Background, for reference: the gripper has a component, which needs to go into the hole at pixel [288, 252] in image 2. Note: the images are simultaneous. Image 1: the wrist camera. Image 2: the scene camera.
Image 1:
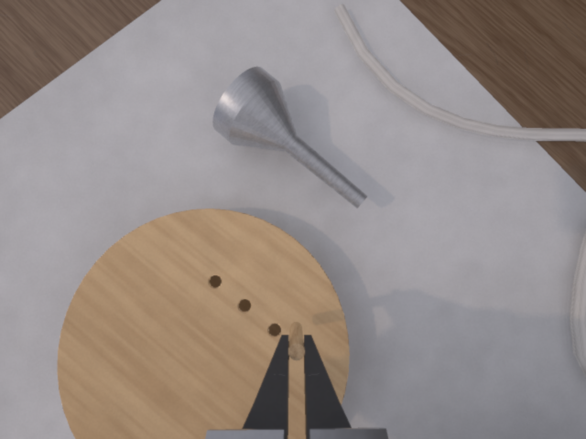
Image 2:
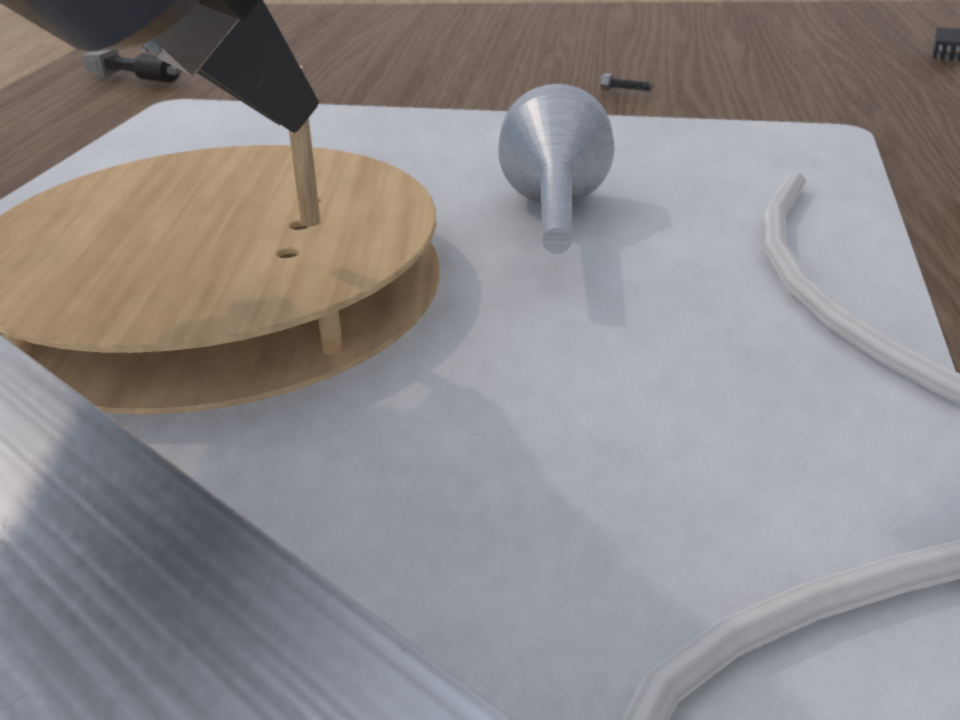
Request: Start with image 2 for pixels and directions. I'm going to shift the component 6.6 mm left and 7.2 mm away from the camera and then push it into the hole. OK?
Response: Yes. It's already straight, so go ahead.
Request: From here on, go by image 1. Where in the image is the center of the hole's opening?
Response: [274, 330]
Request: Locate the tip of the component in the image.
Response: [296, 327]
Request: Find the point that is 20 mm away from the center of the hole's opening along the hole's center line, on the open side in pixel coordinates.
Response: [271, 341]
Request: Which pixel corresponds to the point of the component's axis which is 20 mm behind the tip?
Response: [296, 338]
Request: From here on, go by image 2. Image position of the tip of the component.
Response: [310, 222]
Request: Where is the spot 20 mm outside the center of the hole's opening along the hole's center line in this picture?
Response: [276, 178]
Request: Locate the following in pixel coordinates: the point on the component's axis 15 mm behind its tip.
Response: [303, 163]
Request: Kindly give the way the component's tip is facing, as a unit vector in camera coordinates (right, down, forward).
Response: [0.02, 0.84, 0.54]
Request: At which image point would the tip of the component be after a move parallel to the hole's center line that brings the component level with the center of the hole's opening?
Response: [316, 261]
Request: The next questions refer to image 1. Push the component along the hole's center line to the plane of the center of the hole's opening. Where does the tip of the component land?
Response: [296, 322]
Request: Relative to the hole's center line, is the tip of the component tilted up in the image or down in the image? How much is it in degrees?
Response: Down, 1.0 degrees
